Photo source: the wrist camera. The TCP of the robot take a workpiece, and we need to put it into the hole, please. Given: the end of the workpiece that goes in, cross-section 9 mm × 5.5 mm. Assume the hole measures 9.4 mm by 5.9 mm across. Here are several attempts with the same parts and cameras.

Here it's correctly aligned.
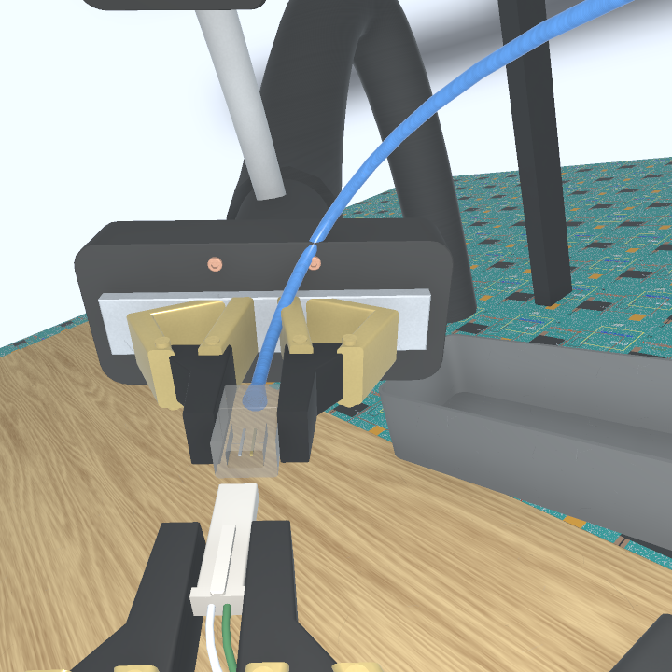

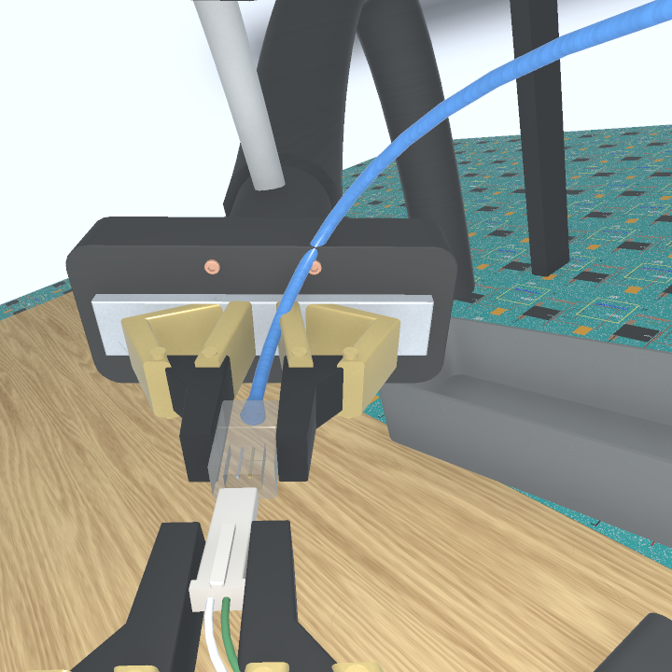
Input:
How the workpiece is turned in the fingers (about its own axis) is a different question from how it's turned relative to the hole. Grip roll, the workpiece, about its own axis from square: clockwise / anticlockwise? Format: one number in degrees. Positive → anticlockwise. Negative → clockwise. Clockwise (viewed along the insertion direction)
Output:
0
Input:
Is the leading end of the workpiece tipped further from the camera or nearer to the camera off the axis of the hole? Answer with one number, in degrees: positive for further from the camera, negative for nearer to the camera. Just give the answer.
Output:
11
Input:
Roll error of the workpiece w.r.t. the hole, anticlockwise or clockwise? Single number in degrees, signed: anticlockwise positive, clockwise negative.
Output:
1
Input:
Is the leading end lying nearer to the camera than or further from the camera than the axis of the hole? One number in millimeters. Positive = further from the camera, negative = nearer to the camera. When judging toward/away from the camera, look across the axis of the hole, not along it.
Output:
-2.2
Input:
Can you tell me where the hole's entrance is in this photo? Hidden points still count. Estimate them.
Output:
x=242, y=482
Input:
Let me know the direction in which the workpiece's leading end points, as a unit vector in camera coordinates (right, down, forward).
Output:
[-0.03, -0.41, 0.91]
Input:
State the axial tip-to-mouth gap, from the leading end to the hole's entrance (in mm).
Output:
6.1 mm

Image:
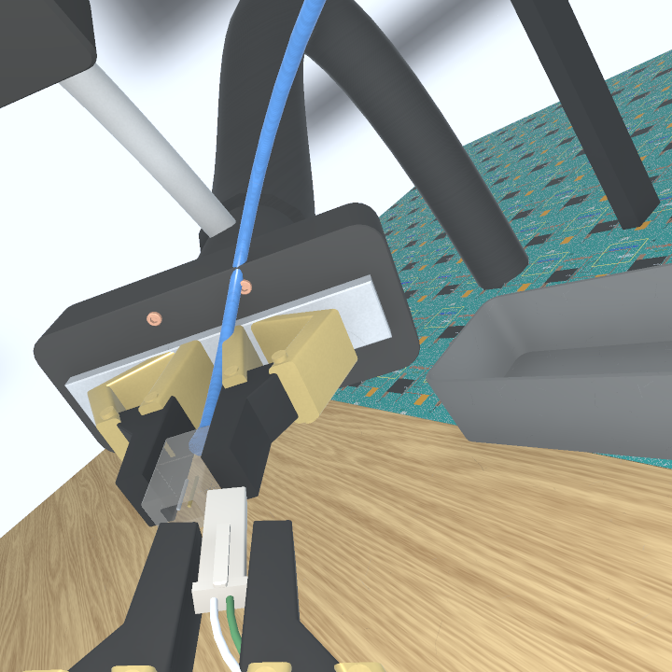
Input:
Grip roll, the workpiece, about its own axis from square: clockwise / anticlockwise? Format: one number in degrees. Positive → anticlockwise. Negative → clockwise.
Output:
0
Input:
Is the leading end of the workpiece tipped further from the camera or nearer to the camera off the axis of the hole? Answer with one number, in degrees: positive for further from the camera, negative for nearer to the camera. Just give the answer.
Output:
8
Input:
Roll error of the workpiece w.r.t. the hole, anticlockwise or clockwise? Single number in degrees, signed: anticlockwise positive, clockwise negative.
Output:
-20
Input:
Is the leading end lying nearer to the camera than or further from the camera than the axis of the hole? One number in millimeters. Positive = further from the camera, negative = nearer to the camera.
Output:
-9.3
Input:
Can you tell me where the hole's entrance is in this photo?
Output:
x=182, y=512
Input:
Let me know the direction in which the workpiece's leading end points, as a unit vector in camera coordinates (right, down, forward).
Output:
[-0.14, -0.40, 0.90]
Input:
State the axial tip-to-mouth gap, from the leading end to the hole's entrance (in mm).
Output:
0.9 mm

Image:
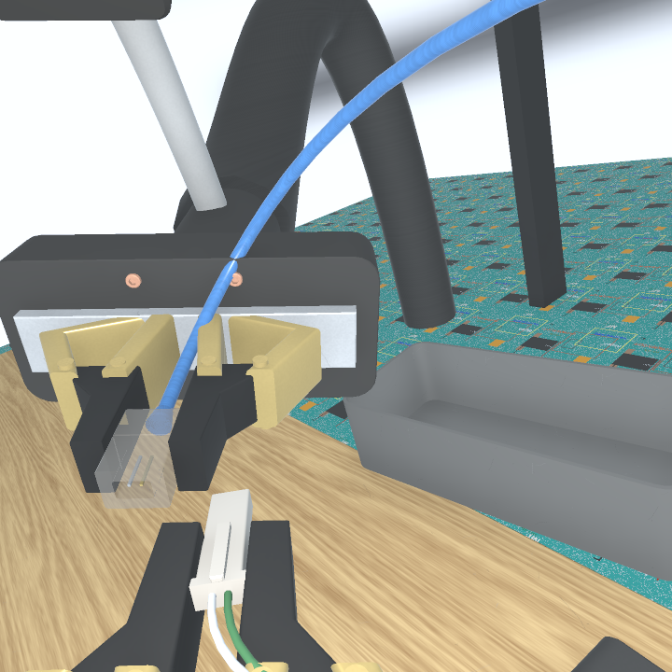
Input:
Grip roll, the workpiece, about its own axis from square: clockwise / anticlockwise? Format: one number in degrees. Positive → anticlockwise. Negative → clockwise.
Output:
6
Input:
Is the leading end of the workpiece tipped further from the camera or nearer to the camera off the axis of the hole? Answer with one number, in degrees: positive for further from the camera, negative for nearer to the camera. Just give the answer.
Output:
12
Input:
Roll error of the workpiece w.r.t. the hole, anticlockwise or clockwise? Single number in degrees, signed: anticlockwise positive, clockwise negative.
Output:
6
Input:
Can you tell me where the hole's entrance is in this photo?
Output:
x=133, y=490
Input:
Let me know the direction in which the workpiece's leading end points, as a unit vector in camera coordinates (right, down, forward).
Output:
[-0.10, -0.33, 0.94]
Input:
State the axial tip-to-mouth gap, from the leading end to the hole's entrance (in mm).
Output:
3.6 mm
